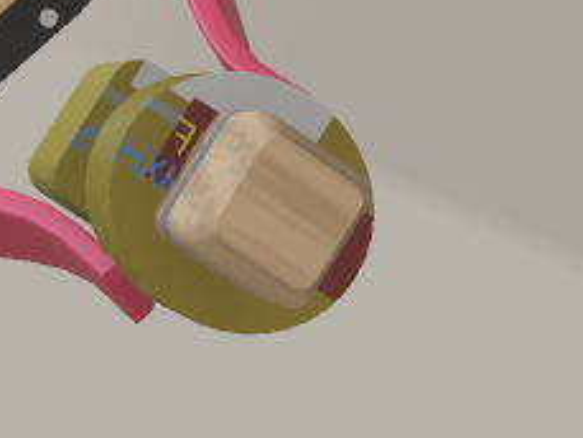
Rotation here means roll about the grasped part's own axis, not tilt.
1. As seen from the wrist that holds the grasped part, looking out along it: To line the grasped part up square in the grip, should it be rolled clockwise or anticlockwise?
Anticlockwise

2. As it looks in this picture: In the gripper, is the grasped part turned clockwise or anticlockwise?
Anticlockwise

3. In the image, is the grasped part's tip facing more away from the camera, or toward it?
Toward

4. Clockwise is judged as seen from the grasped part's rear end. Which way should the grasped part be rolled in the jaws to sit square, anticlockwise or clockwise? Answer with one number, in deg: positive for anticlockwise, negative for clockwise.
16
